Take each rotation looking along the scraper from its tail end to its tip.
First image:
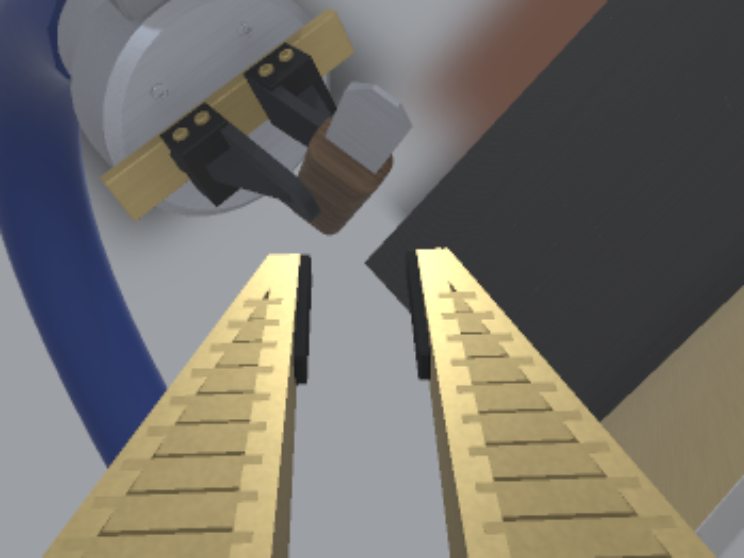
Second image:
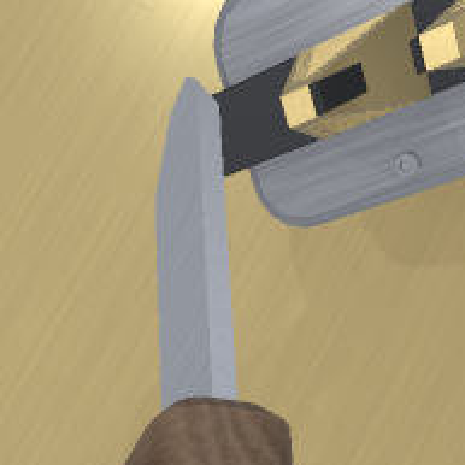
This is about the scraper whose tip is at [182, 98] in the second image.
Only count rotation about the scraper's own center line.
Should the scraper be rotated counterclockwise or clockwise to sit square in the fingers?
Counterclockwise

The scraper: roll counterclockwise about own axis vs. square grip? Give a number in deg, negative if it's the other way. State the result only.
-13
